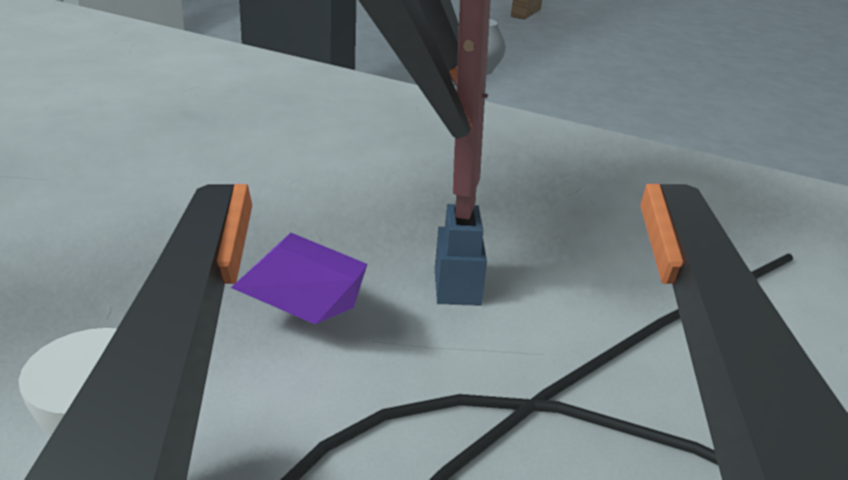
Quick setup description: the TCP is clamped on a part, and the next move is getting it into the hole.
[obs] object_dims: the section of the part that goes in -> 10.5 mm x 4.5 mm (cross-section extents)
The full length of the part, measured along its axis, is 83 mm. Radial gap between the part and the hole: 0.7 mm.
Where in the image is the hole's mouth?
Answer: [464, 216]
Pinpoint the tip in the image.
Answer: [465, 210]
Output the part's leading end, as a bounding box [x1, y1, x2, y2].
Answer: [455, 202, 475, 219]
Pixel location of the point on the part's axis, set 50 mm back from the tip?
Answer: [472, 56]
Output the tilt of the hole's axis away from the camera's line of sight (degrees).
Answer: 61.2°
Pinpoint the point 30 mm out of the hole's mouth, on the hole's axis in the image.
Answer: [474, 128]
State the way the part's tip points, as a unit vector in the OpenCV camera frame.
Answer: [-0.01, 0.85, 0.52]
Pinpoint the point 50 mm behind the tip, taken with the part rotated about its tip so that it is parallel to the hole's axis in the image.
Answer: [482, 55]
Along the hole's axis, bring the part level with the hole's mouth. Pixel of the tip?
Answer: [464, 216]
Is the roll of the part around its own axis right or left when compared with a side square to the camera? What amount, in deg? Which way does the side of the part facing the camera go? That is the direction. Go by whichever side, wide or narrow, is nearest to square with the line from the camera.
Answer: Left, 9.8°
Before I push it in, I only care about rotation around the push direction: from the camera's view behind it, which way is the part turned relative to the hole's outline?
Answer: Clockwise
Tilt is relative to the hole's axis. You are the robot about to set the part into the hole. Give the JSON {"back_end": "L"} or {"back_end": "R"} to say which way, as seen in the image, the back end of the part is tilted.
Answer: {"back_end": "L"}
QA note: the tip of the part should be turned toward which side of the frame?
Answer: Left
